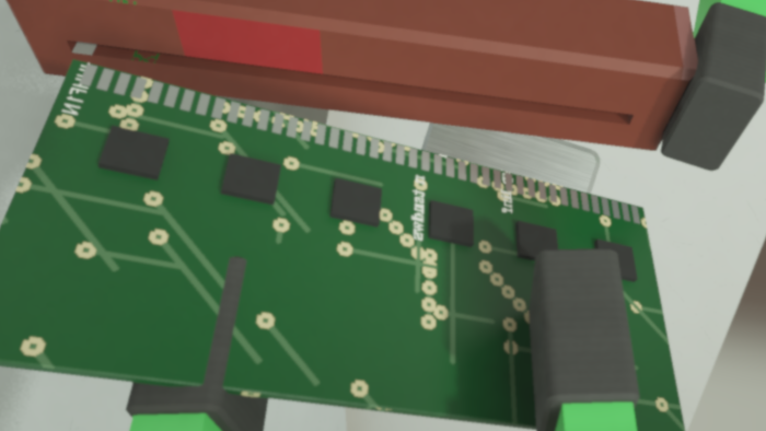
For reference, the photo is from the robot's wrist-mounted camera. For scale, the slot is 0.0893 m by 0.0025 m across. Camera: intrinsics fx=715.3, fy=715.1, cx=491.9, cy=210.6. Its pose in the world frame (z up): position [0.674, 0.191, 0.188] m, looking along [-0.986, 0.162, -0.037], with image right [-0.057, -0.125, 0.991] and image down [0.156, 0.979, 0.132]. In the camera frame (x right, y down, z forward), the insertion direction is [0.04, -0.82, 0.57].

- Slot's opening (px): (360, 84)
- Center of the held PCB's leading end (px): (398, 146)
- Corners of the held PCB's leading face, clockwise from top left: (91, 62), (632, 203), (627, 208), (91, 71)
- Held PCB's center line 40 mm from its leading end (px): (383, 401)
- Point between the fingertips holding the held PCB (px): (399, 288)
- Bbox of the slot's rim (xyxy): [75, 41, 626, 123]
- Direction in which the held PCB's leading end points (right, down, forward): [-0.03, -0.82, 0.57]
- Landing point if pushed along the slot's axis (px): (406, 91)
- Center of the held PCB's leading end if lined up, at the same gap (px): (349, 139)
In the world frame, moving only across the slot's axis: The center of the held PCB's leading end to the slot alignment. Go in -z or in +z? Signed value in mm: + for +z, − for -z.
-7
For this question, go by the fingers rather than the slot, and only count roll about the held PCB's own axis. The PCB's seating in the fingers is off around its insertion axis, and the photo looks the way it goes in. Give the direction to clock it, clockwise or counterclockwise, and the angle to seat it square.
counterclockwise, 24°
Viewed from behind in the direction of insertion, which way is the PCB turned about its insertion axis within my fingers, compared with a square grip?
Clockwise
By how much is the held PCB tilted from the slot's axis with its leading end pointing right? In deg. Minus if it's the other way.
-4
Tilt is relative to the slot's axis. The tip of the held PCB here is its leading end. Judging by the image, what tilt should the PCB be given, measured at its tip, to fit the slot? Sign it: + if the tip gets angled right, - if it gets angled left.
4°
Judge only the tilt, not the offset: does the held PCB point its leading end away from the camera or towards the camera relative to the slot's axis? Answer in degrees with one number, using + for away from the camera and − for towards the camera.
2
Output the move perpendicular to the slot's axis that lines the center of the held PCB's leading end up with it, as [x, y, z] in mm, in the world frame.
[1.1, -0.2, -7.2]
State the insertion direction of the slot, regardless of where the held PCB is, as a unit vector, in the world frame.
[-0.69, -0.72, -0.09]
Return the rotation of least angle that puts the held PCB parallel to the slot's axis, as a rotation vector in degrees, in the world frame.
[-3, 3, 1]
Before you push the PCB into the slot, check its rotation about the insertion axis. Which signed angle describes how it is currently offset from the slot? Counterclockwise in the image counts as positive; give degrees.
-16°
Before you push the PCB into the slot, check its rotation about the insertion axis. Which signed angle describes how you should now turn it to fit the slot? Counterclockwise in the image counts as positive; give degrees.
+16°
